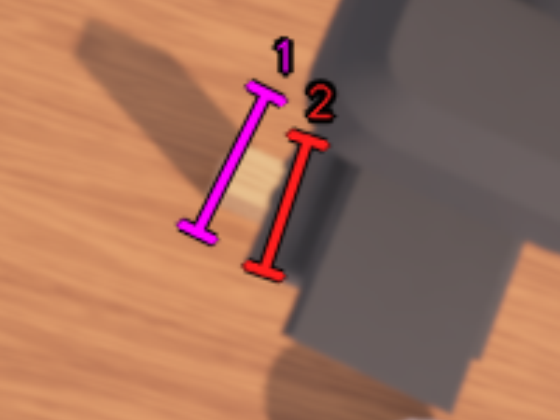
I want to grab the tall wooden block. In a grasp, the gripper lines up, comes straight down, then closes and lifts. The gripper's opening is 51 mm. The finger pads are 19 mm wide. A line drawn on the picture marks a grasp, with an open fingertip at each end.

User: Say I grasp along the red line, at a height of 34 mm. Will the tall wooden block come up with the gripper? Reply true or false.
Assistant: true
